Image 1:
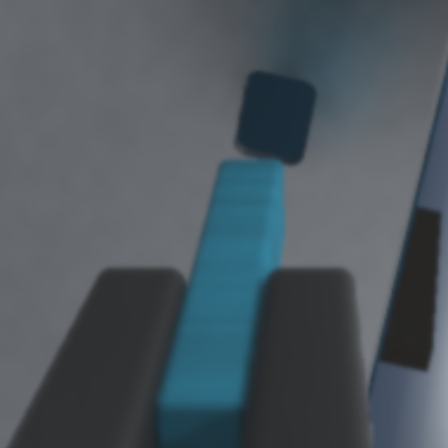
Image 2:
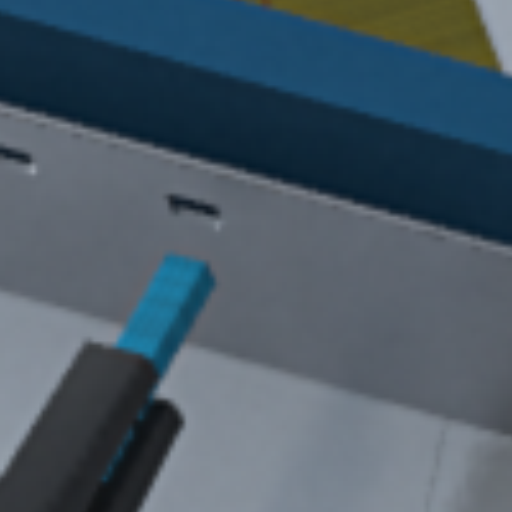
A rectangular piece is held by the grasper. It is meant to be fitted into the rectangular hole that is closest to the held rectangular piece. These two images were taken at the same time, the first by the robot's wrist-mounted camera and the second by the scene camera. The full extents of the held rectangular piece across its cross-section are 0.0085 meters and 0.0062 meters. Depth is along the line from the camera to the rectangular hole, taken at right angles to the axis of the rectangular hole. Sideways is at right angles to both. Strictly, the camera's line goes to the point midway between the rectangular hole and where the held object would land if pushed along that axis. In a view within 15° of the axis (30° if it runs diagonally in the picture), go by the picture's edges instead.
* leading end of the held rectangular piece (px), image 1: [252, 198]
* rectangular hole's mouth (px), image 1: [274, 118]
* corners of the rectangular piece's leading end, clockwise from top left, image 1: [218, 157], [283, 157], [285, 239], [221, 239]
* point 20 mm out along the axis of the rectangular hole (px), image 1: [240, 208]
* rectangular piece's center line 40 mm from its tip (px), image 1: [207, 426]
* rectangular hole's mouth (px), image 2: [194, 210]
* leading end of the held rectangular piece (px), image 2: [192, 267]
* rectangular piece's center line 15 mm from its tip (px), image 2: [154, 334]
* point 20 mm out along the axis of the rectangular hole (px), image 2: [153, 306]
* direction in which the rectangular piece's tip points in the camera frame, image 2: [0.36, -0.83, 0.42]
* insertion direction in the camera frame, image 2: [0.30, -0.88, 0.36]
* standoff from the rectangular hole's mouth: 11 mm
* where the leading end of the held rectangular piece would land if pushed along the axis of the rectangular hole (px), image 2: [214, 216]
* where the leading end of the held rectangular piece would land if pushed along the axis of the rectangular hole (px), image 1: [269, 151]

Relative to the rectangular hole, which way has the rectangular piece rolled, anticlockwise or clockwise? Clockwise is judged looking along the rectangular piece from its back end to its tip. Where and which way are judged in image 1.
anticlockwise

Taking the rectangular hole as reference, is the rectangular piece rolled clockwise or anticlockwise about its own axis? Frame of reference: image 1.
anticlockwise

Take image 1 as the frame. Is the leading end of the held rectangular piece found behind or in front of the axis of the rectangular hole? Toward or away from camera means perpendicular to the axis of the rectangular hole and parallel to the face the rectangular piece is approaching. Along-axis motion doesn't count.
behind

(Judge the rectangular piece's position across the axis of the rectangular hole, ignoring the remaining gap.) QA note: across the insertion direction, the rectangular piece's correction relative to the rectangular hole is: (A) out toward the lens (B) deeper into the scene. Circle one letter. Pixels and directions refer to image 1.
A

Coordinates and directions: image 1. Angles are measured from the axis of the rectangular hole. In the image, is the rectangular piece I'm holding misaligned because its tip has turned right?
No

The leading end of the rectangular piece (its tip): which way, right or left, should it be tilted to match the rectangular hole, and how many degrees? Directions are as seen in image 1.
Right, 4°

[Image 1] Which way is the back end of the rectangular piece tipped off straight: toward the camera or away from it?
The back end is tipped toward the camera.
